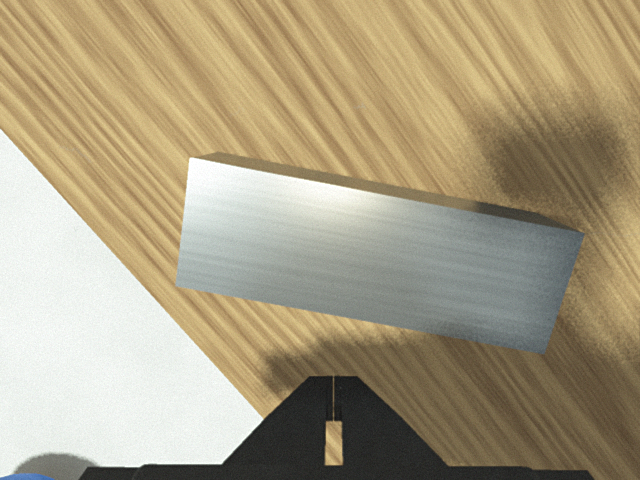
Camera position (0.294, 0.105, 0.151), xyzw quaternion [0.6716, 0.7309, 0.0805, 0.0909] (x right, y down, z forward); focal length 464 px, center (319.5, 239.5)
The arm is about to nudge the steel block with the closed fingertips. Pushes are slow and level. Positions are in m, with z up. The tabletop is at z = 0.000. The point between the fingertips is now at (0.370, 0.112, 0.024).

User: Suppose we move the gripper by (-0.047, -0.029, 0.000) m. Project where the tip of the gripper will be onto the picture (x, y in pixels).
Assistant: (244, 223)

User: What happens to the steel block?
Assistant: It slides, and turns clockwise by about 20° (seen from above).
